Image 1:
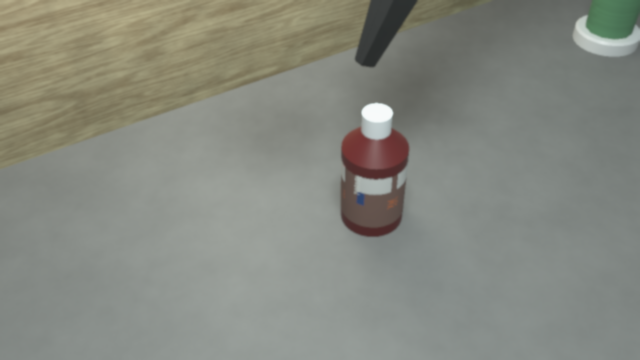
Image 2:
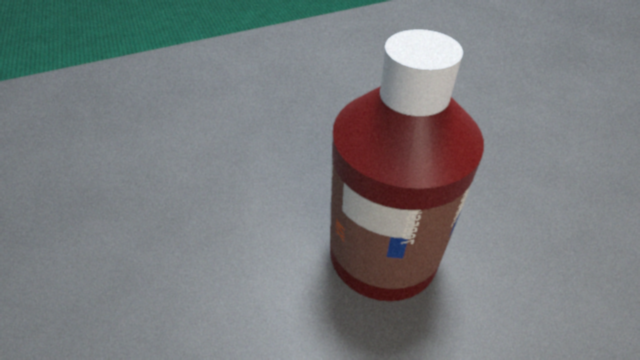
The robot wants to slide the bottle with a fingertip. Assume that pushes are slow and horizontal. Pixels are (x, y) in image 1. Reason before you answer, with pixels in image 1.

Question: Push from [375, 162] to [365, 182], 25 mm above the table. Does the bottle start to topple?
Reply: Center of mass: [373, 176]
The push is 25 mm up, and the edge of the base is 33 mm past the center of mass.
Tipping takes table friction over about 1.3, and most tables have less.
Answer: No
